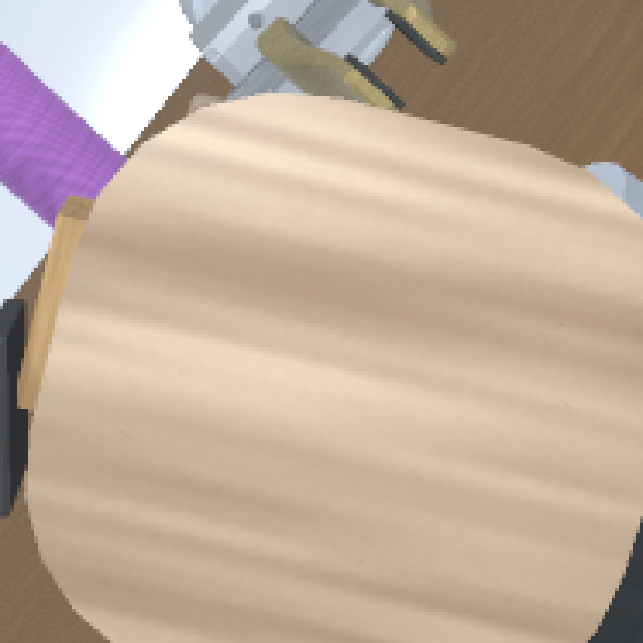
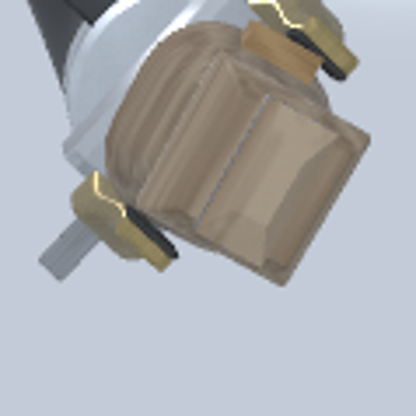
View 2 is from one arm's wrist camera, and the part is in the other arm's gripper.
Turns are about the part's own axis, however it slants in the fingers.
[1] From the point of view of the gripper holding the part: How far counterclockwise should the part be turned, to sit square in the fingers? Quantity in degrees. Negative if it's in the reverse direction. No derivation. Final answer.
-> +14
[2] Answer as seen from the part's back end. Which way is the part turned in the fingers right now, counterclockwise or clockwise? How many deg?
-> Clockwise, 14°
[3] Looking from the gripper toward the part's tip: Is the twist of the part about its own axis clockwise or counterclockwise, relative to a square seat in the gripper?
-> Clockwise
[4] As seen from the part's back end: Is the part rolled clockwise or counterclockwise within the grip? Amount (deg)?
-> Clockwise, 14°
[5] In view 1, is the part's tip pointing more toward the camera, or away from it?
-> Away
